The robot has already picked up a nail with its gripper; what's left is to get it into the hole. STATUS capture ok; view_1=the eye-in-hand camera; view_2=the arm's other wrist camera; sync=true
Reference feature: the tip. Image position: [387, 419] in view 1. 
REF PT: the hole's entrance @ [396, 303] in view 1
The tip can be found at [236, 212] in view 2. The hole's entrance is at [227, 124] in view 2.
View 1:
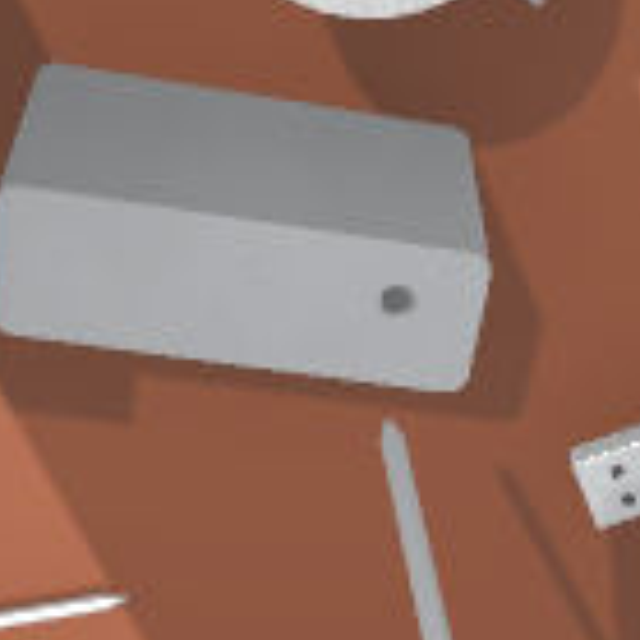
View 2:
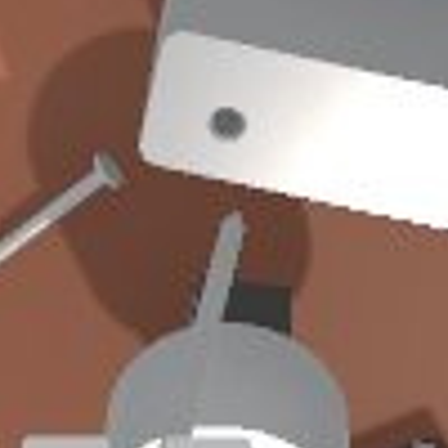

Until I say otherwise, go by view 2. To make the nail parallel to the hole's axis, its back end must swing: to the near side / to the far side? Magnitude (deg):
far side, 2.7 degrees

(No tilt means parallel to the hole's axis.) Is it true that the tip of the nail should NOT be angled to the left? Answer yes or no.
no

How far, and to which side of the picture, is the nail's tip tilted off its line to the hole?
5.3° to the right

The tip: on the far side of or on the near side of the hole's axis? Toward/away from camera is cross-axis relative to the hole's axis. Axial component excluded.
near side

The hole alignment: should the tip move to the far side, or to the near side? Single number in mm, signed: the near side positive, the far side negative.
-1

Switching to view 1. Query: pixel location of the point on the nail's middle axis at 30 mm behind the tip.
[429, 606]

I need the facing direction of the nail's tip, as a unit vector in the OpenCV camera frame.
[-0.17, -0.64, 0.75]

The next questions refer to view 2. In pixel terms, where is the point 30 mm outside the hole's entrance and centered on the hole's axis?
[217, 251]

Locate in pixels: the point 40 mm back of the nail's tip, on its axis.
[183, 409]

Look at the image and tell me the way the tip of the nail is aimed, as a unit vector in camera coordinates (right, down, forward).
[0.17, -0.49, 0.86]

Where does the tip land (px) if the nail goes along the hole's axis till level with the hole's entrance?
[242, 118]

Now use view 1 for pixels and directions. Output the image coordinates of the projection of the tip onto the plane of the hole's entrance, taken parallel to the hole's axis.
[381, 311]
